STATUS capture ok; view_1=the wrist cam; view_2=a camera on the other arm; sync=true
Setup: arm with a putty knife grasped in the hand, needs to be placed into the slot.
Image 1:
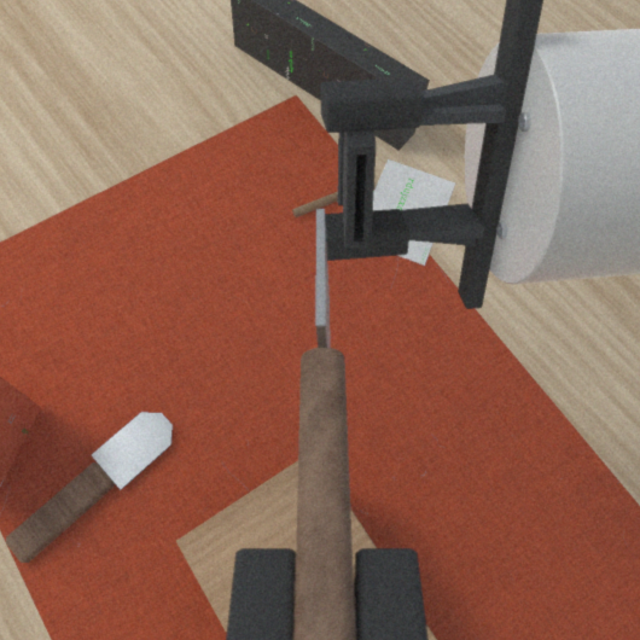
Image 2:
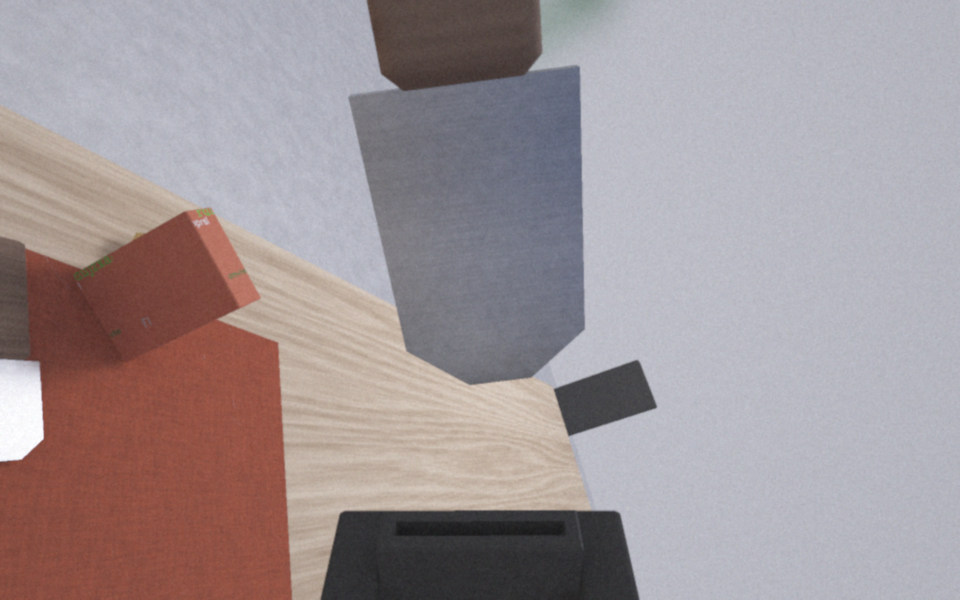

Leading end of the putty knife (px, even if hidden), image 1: (322, 232)
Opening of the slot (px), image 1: (359, 200)
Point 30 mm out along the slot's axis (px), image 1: (365, 263)
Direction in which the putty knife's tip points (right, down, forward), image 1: [0.00, -0.72, 0.70]
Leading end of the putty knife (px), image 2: (500, 379)
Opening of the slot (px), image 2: (479, 528)
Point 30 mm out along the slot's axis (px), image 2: (479, 377)
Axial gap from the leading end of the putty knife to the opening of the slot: 22 mm
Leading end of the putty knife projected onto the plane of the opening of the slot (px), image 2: (497, 477)
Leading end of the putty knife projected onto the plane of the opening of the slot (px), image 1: (322, 190)
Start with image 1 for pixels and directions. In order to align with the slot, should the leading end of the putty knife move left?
No
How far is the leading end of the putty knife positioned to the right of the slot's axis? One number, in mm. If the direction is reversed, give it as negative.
-10
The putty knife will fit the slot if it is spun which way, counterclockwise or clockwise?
clockwise
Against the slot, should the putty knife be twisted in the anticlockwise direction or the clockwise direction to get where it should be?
clockwise
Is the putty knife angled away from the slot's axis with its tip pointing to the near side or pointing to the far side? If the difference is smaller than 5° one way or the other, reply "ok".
Near side
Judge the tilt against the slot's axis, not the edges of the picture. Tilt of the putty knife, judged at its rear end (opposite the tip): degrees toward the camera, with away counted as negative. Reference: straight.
-7°
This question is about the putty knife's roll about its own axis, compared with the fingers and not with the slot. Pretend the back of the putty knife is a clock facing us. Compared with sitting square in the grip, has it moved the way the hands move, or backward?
It has moved backward, 2°.
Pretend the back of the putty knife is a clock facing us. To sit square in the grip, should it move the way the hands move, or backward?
It should move the way the hands move, 2°.
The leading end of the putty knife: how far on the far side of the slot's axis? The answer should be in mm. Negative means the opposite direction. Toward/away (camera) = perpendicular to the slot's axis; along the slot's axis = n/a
-4
